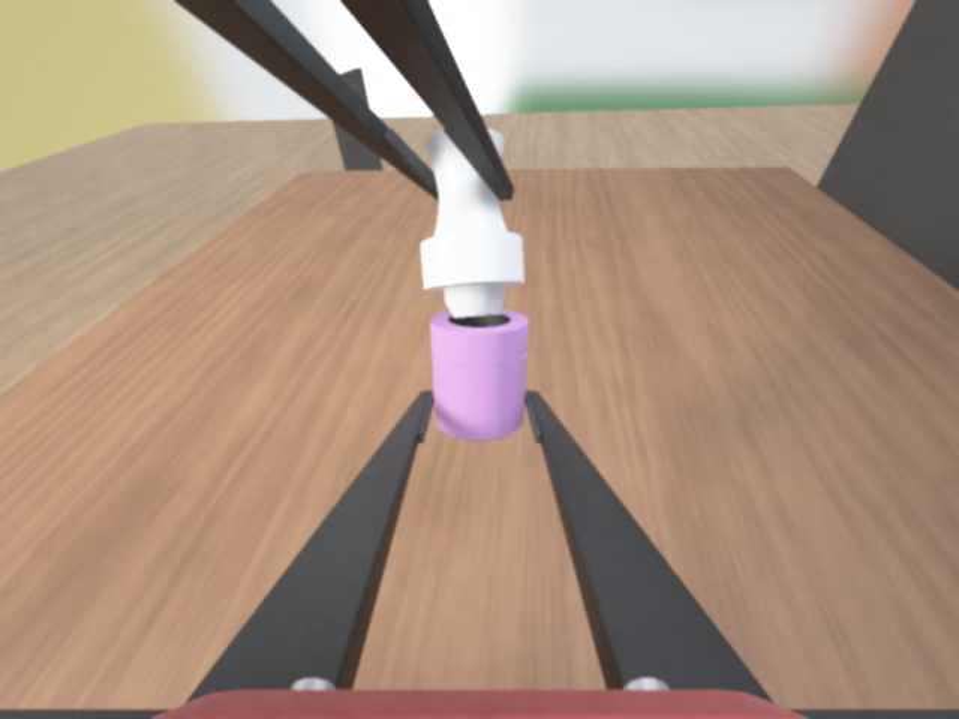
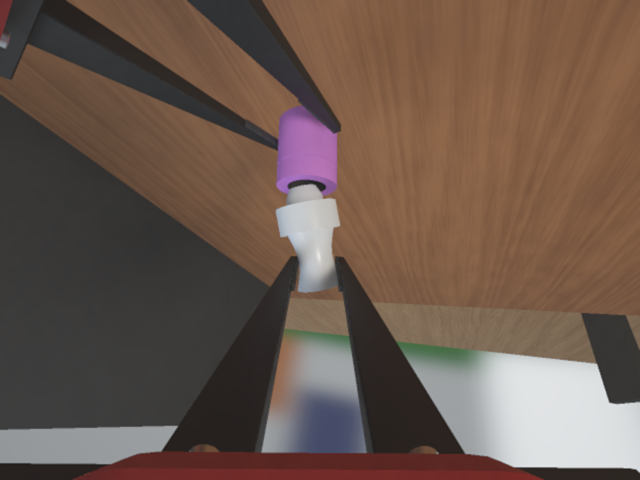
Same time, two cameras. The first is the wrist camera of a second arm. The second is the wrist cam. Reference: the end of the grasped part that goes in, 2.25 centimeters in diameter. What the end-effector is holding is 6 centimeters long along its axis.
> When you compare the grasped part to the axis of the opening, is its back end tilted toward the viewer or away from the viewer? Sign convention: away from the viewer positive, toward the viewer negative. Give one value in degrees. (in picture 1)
15
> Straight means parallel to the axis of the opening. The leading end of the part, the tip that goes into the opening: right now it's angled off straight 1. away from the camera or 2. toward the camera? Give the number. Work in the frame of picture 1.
2
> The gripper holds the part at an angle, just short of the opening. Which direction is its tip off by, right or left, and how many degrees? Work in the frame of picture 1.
Right, 4 degrees
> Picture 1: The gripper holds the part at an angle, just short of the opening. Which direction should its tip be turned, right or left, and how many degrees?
Left, 4 degrees
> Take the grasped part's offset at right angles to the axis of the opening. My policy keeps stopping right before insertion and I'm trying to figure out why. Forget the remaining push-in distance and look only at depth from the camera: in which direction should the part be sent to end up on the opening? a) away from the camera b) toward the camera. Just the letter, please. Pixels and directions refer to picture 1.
a
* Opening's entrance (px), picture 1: [479, 319]
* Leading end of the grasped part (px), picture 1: [476, 315]
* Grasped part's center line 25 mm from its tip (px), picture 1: [471, 247]
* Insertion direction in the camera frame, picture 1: [0.00, 0.94, 0.35]
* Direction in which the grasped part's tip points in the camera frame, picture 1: [0.07, 0.99, 0.10]
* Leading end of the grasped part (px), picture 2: [302, 188]
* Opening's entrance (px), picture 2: [306, 187]
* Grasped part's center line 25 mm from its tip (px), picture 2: [310, 228]
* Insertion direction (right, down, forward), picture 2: [0.01, -0.99, 0.16]
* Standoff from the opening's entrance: 2.9 mm
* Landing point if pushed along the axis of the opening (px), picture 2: [302, 183]
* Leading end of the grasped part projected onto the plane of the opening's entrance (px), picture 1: [476, 323]
